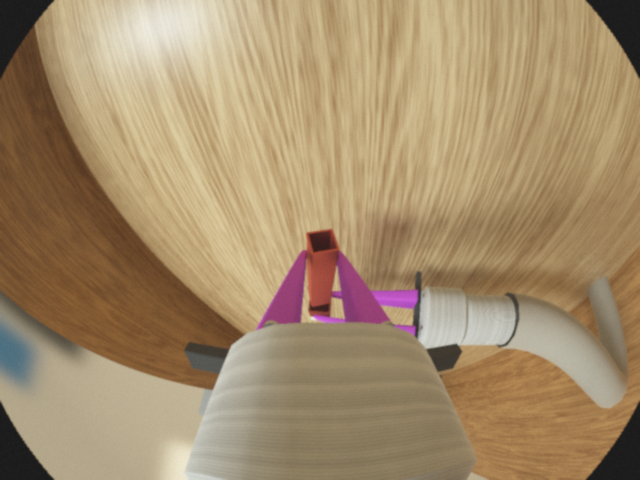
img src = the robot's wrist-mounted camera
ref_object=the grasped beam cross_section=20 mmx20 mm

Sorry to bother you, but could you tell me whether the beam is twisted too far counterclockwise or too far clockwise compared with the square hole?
Counterclockwise
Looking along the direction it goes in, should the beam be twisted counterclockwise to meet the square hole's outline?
No.
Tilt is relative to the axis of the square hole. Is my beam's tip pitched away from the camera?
No.
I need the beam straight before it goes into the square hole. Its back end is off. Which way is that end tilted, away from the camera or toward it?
Away from the camera.
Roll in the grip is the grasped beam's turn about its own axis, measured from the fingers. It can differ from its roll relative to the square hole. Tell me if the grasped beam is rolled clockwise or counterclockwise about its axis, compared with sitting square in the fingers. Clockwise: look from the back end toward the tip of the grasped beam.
Counterclockwise
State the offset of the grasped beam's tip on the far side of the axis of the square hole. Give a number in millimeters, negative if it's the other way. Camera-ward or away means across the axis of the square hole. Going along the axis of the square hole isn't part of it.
2.8
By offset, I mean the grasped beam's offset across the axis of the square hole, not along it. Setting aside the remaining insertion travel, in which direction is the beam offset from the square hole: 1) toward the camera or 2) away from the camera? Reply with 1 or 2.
2
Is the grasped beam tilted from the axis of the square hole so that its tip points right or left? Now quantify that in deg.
Left, 5°
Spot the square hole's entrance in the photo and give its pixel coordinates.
(319,302)
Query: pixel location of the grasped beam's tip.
(319,296)
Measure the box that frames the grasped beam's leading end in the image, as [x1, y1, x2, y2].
[307, 286, 330, 306]
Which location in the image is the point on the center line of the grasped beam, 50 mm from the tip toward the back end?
(320,272)
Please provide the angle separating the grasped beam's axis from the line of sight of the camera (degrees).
24°
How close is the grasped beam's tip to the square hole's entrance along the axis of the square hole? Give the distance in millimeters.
Hard to tell from this far: probably 0 to 19 mm. A closer look would settle it.
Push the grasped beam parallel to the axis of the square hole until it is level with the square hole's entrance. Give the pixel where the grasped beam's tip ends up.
(319,300)
